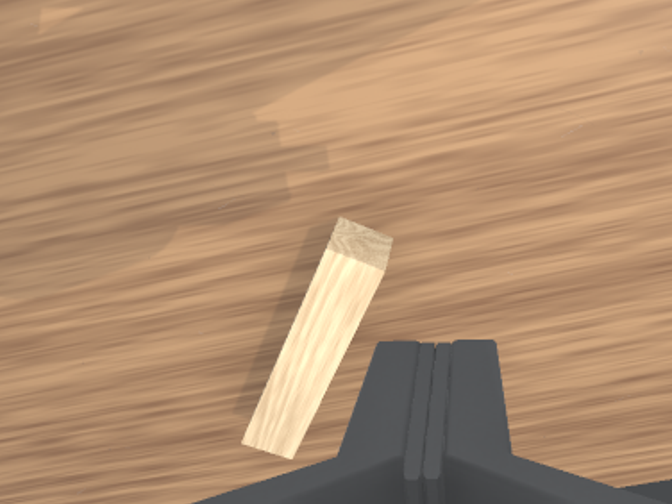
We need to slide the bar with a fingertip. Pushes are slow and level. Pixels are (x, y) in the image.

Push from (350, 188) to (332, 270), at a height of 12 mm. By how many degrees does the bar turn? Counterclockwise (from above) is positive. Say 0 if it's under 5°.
0
